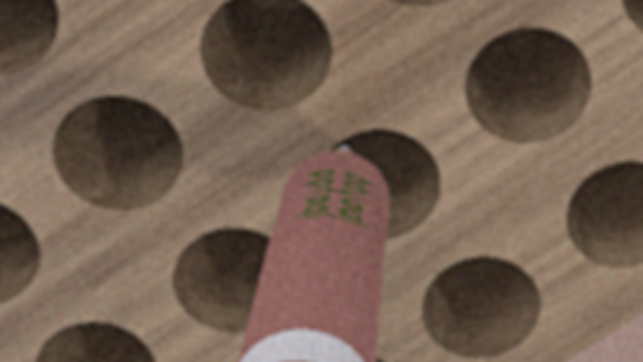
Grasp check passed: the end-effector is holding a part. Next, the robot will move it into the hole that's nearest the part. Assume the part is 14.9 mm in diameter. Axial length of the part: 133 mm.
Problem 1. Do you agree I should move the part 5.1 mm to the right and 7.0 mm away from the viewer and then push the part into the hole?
No. Swing the part's tail end 3° to the right and 4° away from the viewer, pivoting on its leading end. Then make that move, and guide it straight in.
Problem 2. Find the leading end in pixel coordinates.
(344,150)
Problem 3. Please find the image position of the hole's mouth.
(378,185)
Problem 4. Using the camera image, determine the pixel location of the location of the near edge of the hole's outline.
(378,128)
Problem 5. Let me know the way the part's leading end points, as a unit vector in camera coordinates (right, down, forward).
[-0.02, -0.30, 0.95]
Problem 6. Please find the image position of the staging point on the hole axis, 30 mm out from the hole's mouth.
(383,288)
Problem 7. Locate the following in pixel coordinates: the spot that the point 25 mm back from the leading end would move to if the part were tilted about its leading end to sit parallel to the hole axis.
(344,232)
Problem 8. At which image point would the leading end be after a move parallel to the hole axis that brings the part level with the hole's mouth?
(344,146)
